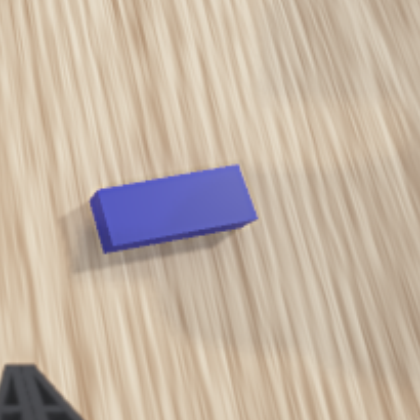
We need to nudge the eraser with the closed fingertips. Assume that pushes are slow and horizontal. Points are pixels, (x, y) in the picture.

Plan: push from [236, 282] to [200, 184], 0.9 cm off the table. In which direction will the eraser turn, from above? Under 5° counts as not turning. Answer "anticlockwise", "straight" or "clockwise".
anticlockwise
